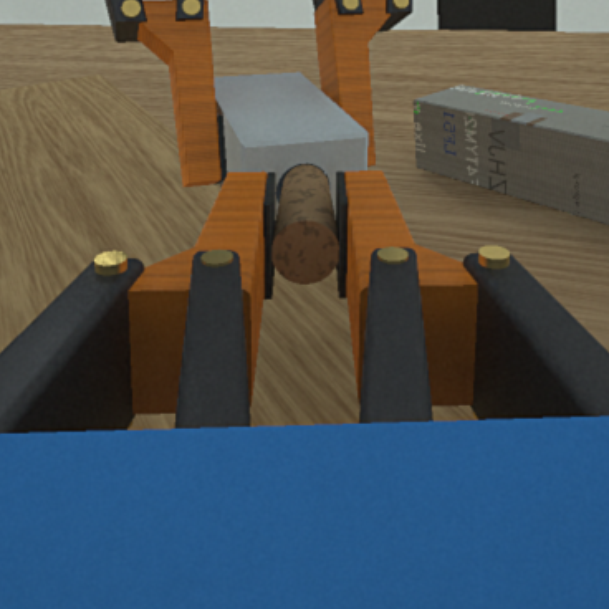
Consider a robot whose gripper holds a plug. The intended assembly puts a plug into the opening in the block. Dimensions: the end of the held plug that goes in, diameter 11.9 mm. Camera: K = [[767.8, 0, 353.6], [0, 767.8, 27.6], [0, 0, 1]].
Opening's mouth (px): (303, 190)
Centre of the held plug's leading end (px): (305, 186)
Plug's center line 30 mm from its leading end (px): (305, 244)
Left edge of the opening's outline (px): (275, 193)
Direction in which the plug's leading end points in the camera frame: [-0.06, -0.16, 0.98]
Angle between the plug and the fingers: 0 degrees
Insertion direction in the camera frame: [-0.31, -0.16, 0.94]
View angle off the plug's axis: 21 degrees
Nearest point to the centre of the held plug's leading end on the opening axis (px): (305, 193)
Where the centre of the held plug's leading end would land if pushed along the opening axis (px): (303, 183)
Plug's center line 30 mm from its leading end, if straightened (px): (344, 241)
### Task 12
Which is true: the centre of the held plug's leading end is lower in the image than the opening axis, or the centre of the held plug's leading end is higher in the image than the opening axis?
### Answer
Higher
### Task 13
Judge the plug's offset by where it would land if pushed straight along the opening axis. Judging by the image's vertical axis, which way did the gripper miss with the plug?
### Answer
Up
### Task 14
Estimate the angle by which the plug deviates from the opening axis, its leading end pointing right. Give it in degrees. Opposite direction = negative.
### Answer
14
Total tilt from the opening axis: 14 degrees
